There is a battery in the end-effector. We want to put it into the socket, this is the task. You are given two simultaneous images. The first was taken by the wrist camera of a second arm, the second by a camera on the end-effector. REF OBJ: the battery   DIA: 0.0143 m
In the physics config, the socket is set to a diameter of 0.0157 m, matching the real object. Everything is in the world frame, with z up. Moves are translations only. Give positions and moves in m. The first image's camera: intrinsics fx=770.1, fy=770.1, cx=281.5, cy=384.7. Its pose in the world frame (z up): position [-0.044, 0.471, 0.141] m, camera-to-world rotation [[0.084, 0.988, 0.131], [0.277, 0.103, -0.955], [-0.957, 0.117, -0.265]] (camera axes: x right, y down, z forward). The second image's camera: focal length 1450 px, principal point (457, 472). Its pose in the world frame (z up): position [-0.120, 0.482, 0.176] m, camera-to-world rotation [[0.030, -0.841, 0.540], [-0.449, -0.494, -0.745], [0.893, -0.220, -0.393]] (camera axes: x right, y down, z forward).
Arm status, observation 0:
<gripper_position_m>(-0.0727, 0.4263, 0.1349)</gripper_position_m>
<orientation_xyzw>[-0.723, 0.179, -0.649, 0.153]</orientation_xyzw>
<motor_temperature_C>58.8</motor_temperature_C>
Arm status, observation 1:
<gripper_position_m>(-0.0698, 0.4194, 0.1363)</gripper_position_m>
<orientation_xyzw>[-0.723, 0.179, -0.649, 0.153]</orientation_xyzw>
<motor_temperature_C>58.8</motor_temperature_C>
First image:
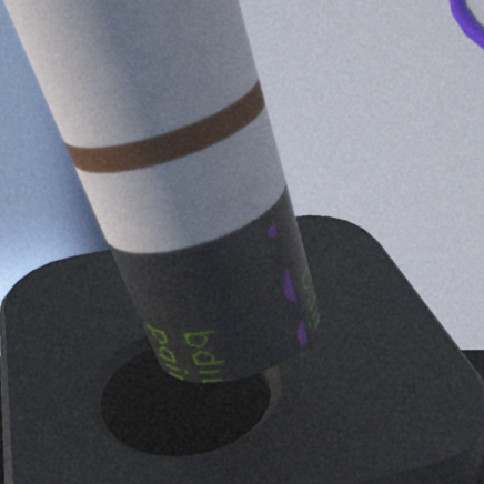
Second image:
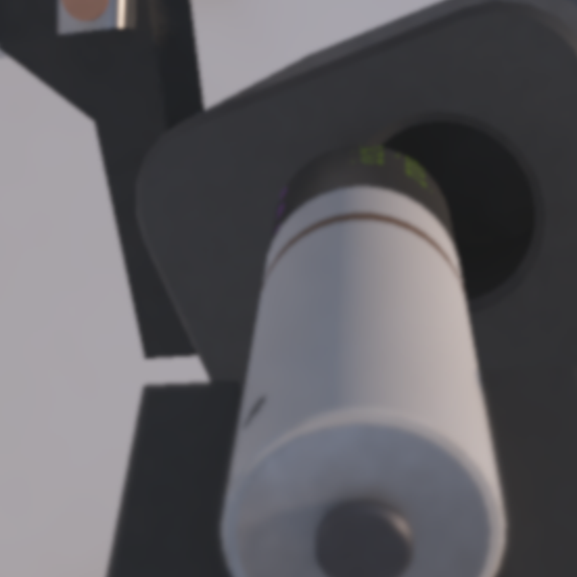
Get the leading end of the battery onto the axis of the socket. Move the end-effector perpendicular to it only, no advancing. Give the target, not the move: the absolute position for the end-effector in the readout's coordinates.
(-0.0705, 0.4173, 0.1413)
